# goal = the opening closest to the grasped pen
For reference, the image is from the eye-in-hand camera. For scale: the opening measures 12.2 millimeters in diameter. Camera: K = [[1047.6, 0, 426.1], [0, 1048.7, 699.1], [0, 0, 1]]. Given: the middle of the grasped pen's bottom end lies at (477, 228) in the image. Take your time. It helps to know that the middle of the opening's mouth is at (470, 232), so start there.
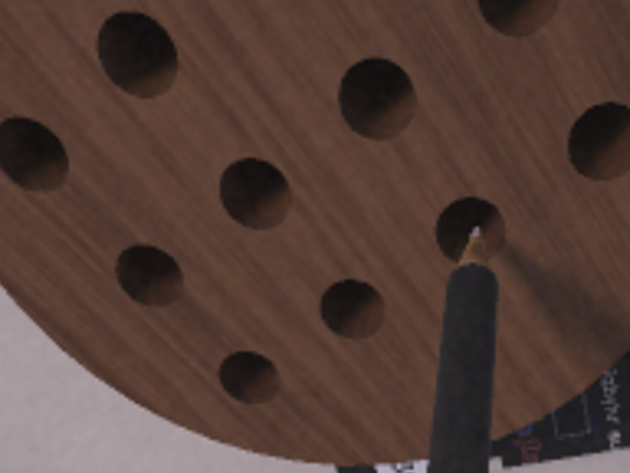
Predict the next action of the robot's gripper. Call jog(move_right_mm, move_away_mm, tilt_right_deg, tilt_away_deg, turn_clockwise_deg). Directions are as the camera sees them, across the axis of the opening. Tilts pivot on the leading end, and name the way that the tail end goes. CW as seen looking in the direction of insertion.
jog(-1.1, 1.4, 2, 1, 0)
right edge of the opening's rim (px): (506, 232)
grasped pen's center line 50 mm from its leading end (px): (462, 411)
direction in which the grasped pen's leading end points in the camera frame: [0.07, -0.79, 0.61]
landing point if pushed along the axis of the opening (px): (477, 224)
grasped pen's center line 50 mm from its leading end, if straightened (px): (474, 414)
